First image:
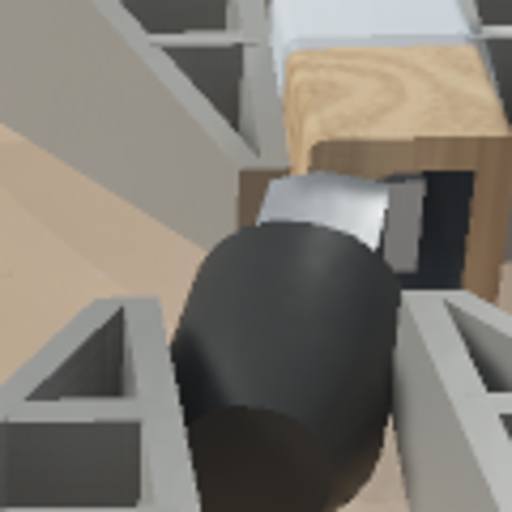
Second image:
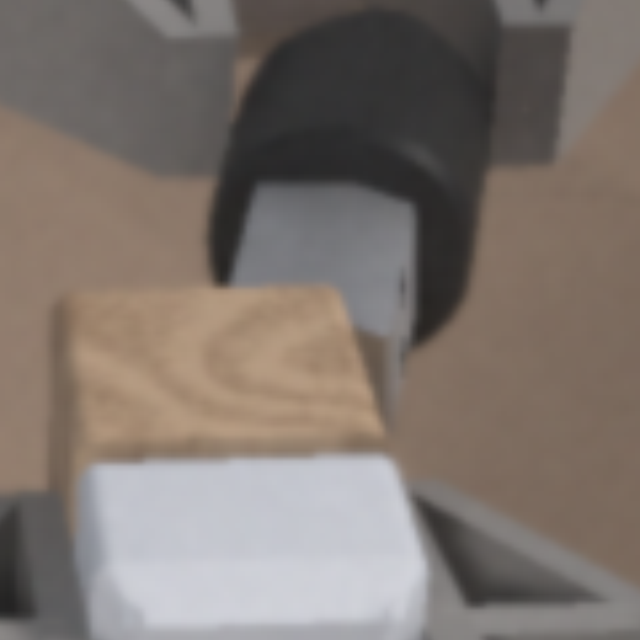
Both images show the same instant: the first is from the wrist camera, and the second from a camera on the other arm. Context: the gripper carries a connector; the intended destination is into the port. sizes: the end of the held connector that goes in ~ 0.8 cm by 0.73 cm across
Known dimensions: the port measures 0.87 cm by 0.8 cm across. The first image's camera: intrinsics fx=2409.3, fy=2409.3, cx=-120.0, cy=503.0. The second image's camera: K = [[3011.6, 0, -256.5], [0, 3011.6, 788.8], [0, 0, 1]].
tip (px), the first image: (322, 228)
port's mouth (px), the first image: (404, 233)
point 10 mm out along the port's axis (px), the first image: (429, 315)
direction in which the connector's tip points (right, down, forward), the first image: [0.27, -0.53, 0.81]
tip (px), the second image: (308, 386)
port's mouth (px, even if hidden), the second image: (190, 423)
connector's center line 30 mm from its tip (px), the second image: (374, 84)
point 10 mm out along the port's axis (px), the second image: (168, 319)
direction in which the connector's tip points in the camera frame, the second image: [-0.25, 0.63, -0.74]
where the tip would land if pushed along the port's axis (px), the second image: (312, 398)
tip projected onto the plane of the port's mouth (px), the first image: (320, 220)
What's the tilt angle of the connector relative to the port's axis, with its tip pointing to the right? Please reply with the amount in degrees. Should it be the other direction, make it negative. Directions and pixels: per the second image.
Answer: -14.5
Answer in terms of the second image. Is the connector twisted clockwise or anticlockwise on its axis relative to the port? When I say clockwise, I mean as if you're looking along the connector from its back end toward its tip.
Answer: clockwise
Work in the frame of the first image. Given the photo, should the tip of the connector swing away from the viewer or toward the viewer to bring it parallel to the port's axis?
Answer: toward
